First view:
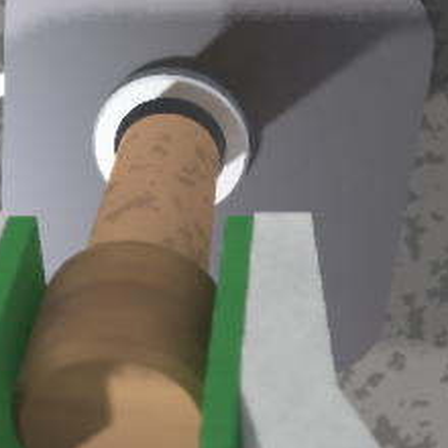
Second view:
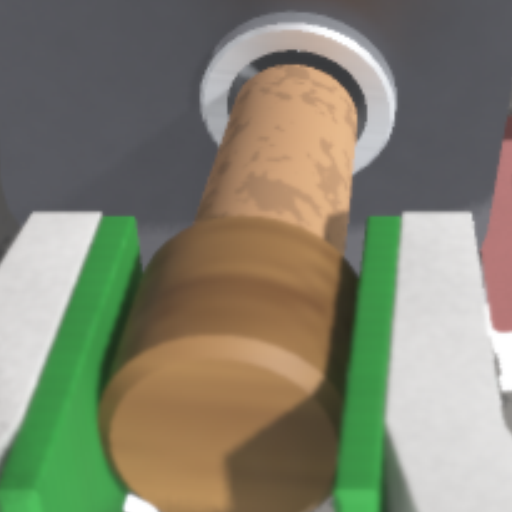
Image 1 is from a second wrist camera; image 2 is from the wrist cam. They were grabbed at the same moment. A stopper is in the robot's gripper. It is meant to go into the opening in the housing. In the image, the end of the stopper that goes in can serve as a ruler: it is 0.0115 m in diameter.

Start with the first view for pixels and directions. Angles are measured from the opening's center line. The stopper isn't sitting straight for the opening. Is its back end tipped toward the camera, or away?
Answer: Away
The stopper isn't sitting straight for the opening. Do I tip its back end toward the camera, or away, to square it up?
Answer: Toward
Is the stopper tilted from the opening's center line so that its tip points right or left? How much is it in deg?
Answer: left, 1.2 deg
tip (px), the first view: (168,157)
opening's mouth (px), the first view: (170,149)
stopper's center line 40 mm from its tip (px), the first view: (115,413)
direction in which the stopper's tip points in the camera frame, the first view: [0.00, -0.54, 0.84]
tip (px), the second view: (295,119)
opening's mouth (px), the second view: (297,110)
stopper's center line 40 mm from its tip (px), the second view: (228,427)
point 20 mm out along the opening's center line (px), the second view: (271,254)
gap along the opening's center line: 2 mm
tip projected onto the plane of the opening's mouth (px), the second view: (297,108)
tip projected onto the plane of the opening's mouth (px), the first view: (170,150)
